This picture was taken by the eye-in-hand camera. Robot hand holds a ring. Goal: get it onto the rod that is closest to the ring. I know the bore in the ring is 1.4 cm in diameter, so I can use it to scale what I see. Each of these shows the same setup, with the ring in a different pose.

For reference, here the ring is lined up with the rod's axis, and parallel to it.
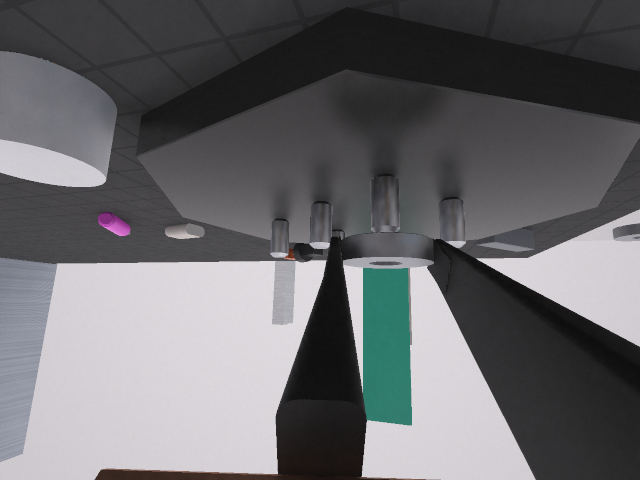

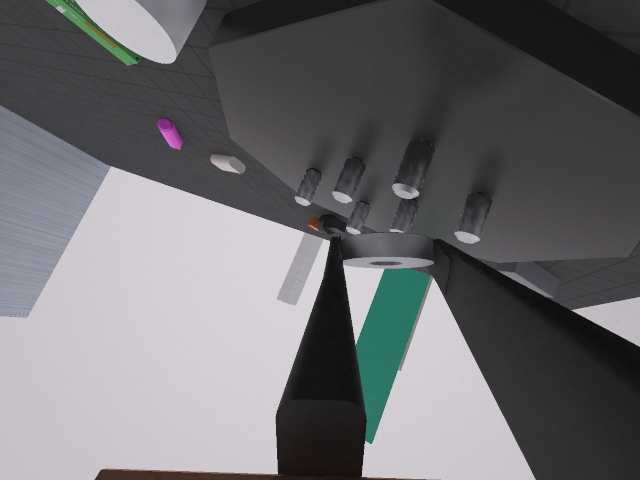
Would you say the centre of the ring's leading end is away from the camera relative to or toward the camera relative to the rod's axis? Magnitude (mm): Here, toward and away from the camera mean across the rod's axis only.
0.0 mm

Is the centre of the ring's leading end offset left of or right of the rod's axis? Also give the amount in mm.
left, 0.1 mm

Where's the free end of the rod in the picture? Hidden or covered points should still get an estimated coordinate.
[403, 194]

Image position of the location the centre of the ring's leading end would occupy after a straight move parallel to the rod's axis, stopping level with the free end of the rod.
[403, 194]

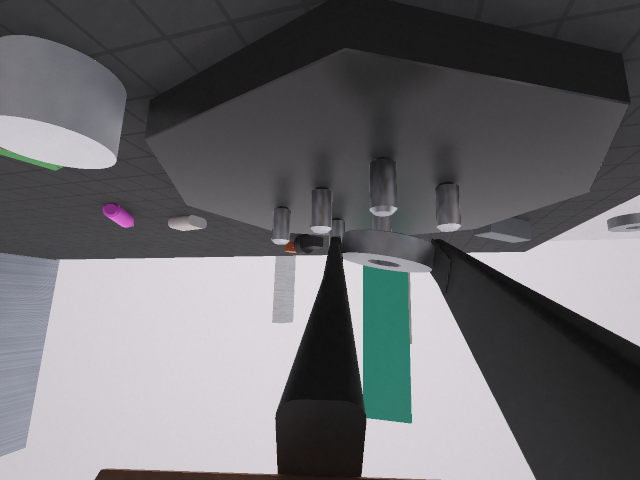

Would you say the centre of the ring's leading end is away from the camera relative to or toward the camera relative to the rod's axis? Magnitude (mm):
toward, 4.1 mm

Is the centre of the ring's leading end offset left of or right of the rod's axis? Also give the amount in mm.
right, 1.6 mm

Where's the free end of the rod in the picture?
[383, 213]

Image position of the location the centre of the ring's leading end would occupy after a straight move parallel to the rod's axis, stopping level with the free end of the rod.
[386, 211]

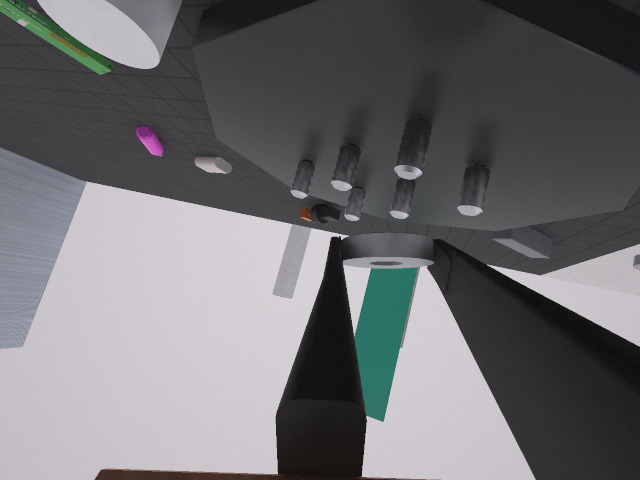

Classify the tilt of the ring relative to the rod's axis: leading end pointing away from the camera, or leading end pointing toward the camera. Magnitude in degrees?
0°

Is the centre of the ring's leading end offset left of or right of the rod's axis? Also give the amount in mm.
left, 2.4 mm

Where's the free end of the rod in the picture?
[406, 175]

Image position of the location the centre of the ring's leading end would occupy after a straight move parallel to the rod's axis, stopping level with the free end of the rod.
[401, 174]

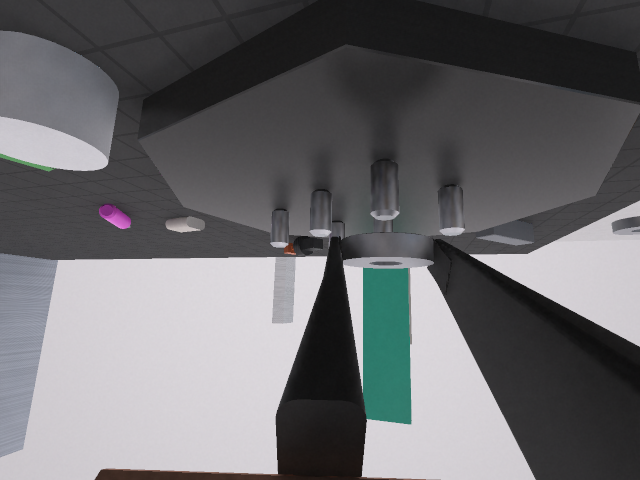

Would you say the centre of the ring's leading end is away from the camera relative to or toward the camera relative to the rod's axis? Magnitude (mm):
away, 0.3 mm

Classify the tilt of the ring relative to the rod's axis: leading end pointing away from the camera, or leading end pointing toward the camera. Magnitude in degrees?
0°

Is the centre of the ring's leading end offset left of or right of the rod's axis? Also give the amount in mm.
right, 0.2 mm

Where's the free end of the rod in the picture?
[384, 217]

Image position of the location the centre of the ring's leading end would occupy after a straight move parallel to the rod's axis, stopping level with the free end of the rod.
[385, 218]

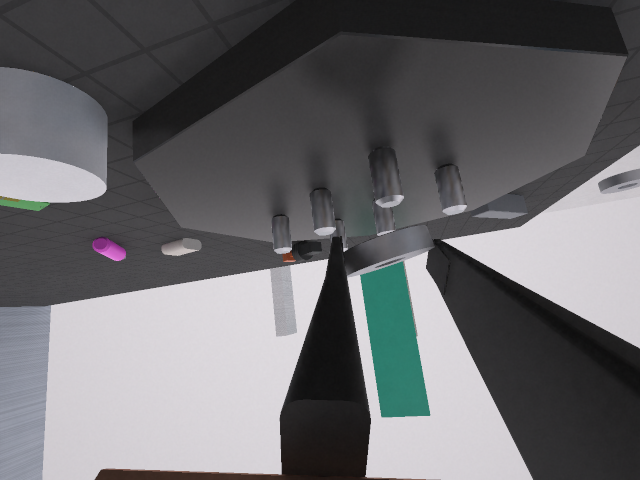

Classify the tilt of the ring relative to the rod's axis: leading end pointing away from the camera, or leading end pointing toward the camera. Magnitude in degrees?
toward, 3°

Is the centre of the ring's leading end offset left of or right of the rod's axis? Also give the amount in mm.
left, 6.3 mm

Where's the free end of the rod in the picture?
[390, 204]

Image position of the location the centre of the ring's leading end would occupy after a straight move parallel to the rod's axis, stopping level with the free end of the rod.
[376, 206]

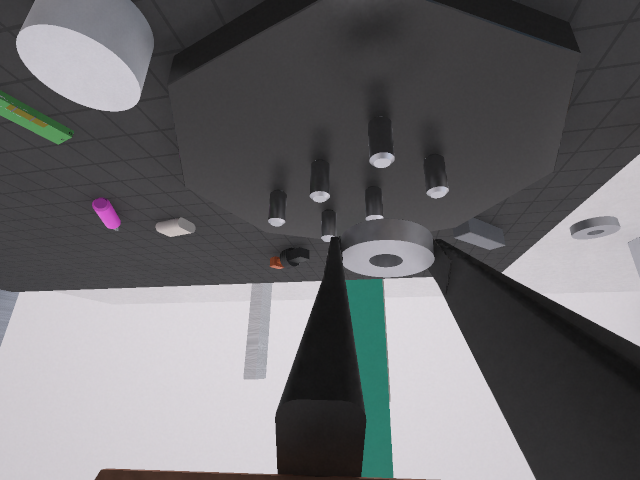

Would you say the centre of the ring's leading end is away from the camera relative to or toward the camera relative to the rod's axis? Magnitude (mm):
toward, 5.6 mm

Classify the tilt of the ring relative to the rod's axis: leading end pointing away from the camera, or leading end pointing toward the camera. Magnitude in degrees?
away, 6°

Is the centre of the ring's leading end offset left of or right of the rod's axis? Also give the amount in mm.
left, 0.8 mm

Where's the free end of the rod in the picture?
[382, 163]

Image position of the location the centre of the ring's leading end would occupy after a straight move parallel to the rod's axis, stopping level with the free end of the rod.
[380, 156]

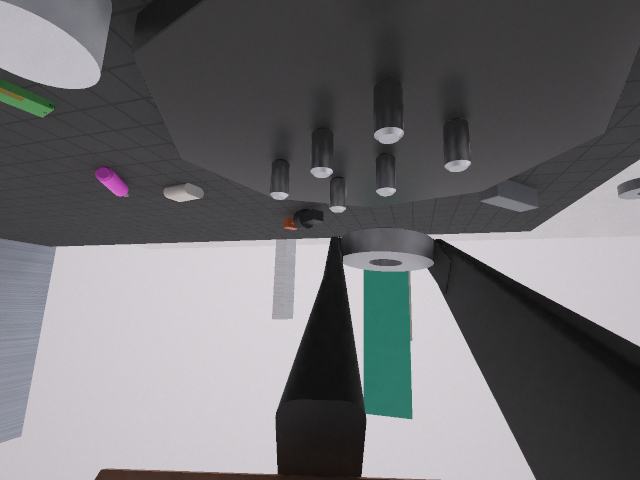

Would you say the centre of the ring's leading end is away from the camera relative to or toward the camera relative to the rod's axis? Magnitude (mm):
away, 12.0 mm

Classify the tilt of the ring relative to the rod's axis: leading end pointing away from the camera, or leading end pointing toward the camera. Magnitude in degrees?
away, 5°

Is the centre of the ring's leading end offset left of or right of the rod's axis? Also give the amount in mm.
left, 1.9 mm

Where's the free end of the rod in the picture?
[388, 139]

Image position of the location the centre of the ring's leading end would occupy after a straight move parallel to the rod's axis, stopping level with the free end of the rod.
[384, 152]
